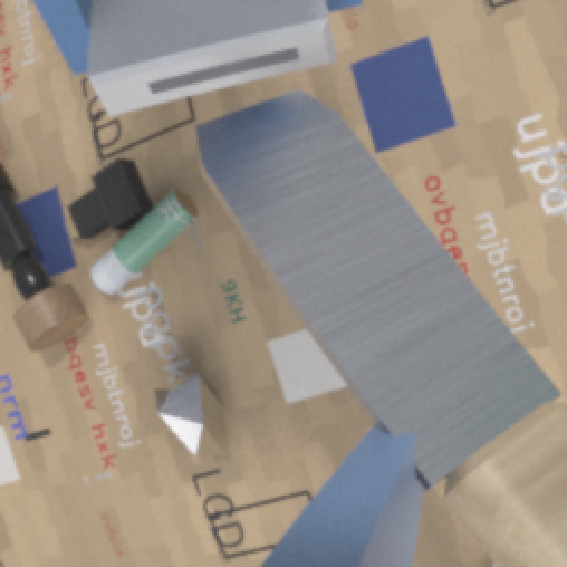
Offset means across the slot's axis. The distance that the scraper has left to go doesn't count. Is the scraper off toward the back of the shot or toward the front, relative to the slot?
Toward the front
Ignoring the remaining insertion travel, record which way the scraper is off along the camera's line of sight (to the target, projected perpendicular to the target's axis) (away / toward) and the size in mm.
Toward, 1 mm
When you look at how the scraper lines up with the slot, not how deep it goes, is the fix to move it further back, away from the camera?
Yes
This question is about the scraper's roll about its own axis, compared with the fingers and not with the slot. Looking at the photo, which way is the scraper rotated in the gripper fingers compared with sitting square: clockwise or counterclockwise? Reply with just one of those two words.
clockwise
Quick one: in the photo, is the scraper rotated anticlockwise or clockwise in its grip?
It's rotated clockwise in its grip.
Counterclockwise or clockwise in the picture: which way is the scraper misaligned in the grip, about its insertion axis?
clockwise
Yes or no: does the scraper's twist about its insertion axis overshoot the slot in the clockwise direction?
Yes
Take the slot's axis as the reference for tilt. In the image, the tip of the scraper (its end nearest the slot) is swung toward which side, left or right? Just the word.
left
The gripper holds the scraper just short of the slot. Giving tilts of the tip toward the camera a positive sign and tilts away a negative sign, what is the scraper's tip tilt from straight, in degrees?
+3°
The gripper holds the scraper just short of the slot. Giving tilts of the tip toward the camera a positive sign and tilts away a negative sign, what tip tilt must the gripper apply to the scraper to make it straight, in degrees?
-3°
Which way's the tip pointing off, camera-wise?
Toward the camera.
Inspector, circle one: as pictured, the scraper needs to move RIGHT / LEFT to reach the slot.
Left
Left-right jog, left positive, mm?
4 mm
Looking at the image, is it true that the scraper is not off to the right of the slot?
No
